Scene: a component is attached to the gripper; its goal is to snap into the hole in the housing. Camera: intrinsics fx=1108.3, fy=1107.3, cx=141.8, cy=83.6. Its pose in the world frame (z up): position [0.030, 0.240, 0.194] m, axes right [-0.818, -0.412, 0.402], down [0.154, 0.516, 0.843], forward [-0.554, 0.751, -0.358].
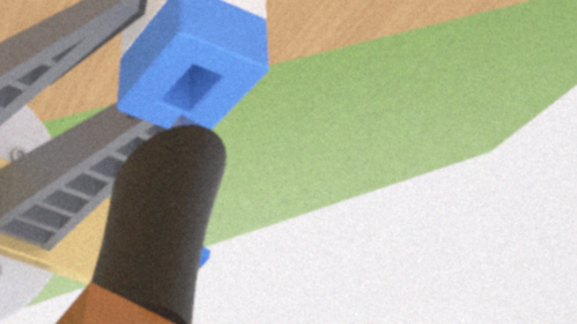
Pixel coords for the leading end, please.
(177, 137)
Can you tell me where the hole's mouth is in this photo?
(190, 90)
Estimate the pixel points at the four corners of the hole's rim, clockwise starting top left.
(193, 65), (222, 77), (188, 113), (159, 102)
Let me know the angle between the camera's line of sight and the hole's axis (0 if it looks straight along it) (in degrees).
49°
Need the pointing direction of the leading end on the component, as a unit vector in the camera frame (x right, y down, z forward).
[0.19, -0.63, 0.75]
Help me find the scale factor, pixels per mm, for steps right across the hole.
6.1
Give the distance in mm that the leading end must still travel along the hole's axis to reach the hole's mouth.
8 mm
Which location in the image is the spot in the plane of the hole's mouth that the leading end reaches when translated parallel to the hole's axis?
(178, 97)
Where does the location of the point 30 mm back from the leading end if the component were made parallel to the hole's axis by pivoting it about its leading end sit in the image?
(174, 300)
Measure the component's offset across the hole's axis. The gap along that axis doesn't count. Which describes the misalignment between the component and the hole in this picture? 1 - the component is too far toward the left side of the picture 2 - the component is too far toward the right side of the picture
1
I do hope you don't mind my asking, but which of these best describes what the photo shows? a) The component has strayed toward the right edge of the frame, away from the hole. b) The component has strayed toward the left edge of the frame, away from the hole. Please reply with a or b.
b
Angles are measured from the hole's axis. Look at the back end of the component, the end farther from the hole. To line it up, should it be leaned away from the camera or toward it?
Away
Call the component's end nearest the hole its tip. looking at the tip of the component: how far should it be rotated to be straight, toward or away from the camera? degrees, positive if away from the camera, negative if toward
-9°
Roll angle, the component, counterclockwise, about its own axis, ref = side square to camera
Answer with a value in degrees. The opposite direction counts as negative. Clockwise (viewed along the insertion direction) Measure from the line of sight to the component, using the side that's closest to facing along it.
-19
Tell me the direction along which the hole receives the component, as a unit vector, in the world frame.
[-0.51, 0.09, -0.85]
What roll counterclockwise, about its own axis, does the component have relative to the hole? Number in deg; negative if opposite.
+2
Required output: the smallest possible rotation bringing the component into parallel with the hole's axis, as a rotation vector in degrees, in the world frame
[-4, -12, 1]
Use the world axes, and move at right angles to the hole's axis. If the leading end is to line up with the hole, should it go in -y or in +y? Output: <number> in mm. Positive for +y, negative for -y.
-3
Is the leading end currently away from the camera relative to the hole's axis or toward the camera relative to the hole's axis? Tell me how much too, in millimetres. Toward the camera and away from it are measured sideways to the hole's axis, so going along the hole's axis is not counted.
away, 2 mm
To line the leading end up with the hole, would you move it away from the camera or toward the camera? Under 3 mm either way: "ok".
ok
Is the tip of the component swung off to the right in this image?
Yes.
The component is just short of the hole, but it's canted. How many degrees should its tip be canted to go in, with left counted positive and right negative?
+9°
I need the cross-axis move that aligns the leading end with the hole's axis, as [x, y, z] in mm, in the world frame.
[-0.9, -2.6, 0.3]
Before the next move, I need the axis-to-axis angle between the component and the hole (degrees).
13°
